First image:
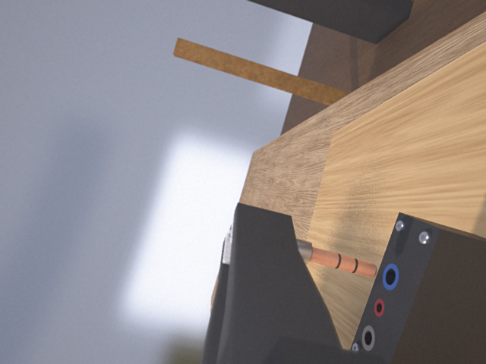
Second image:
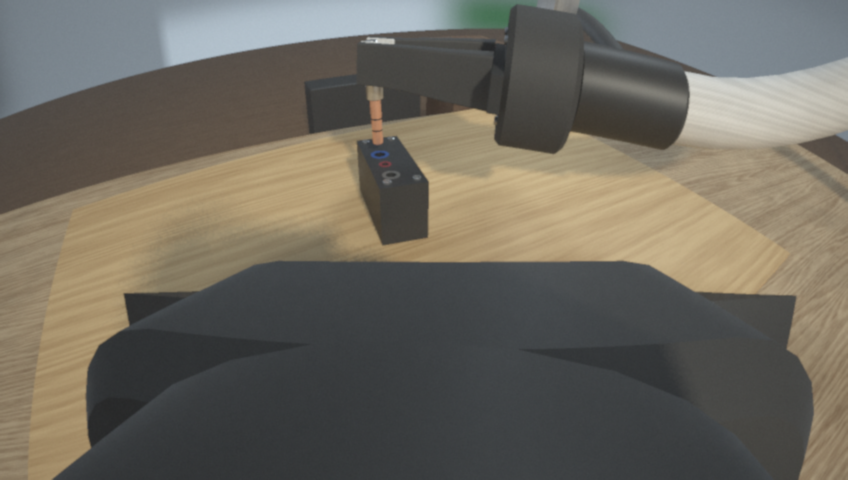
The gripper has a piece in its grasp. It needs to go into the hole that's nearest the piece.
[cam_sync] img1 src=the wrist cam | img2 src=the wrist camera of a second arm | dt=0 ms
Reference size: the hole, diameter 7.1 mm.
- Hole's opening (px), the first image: [390, 276]
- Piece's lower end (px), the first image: [374, 271]
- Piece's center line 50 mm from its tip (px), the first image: [263, 241]
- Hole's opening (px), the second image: [379, 154]
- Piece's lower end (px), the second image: [378, 143]
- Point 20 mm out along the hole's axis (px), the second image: [378, 124]
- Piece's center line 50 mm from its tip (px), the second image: [372, 65]
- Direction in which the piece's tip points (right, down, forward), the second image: [0.02, 0.80, 0.60]
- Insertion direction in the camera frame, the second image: [-0.01, 0.81, 0.58]
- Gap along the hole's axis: 7.5 mm
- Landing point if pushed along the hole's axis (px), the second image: [378, 154]
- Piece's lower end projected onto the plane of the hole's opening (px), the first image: [389, 275]
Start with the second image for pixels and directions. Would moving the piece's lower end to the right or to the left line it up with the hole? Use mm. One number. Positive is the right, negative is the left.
0.8
